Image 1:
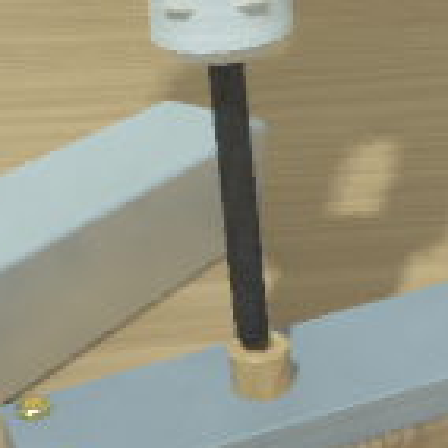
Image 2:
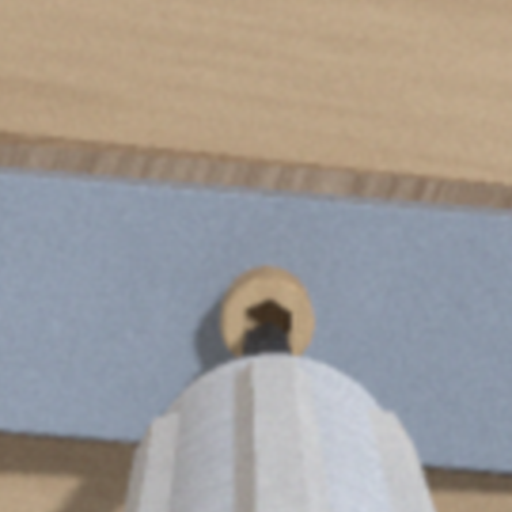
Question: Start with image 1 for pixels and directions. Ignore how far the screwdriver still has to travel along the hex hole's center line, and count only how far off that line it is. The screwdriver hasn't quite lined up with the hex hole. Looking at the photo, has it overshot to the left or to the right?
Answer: It has overshot to the left.
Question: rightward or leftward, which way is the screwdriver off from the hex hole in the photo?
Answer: leftward
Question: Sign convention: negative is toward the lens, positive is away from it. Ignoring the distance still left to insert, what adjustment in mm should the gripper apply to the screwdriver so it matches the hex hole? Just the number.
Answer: -2
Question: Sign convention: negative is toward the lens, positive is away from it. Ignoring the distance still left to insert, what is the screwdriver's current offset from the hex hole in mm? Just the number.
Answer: 2
